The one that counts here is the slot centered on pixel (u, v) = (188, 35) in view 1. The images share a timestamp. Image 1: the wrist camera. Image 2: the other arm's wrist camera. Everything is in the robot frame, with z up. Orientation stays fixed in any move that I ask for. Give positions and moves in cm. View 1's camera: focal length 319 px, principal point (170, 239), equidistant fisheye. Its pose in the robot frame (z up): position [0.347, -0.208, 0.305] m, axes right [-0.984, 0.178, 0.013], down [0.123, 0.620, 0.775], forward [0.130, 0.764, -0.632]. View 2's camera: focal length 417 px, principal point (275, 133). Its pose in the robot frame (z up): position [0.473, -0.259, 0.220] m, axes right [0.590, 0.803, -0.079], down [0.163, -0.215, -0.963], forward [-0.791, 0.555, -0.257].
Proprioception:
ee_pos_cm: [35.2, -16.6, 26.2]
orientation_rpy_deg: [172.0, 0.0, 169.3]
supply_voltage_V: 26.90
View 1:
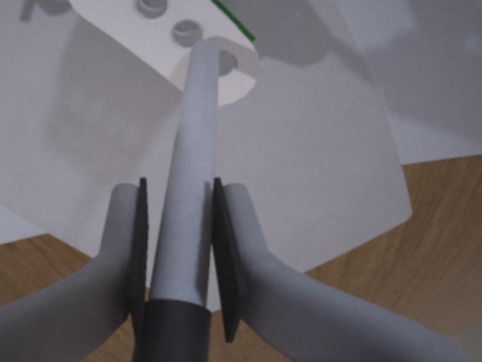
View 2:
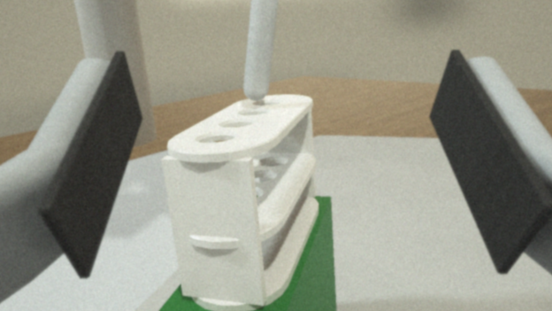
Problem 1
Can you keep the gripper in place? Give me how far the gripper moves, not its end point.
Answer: [0.0, 0.0, 0.0]
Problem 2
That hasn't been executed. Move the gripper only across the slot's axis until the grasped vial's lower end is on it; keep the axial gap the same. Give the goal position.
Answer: [35.7, -17.0, 26.2]
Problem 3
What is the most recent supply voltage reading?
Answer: 26.90 V
